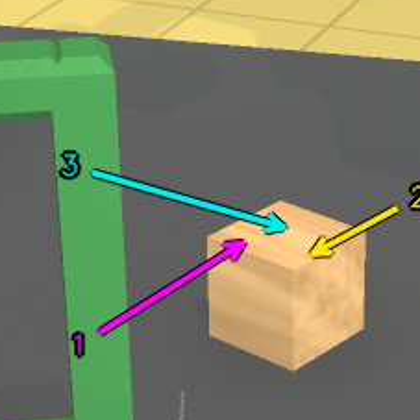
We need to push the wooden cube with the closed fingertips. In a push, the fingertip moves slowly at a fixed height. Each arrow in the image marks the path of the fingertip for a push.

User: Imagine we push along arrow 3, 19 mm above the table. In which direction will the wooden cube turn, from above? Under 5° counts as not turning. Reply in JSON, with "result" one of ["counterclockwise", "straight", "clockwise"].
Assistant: {"result": "clockwise"}
